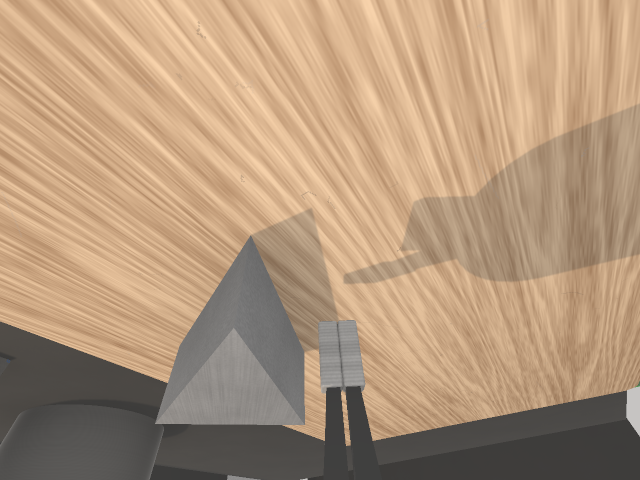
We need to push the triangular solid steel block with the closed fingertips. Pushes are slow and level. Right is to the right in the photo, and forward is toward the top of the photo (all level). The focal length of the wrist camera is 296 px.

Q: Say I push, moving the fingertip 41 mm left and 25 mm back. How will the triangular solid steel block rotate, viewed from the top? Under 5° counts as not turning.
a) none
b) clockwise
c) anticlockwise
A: a

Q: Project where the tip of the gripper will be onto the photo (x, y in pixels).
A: (249, 355)

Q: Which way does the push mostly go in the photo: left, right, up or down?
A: left

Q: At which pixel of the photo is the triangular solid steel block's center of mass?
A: (240, 357)
